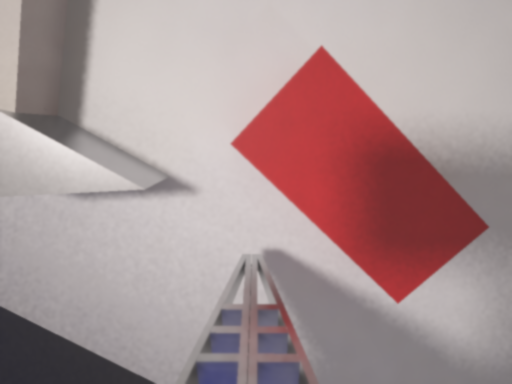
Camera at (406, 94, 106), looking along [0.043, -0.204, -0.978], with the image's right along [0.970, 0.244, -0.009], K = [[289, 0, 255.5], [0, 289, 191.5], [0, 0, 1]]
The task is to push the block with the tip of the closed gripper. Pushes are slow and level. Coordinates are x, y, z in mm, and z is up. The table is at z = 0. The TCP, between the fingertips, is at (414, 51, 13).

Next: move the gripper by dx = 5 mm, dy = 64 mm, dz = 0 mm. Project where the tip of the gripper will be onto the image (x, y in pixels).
(319, 74)

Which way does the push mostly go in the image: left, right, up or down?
up

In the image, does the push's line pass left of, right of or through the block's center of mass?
Left of it

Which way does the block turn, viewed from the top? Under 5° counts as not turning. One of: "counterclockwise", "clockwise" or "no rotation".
clockwise

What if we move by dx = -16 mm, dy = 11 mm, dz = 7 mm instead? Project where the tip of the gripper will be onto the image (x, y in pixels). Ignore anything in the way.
(211, 225)
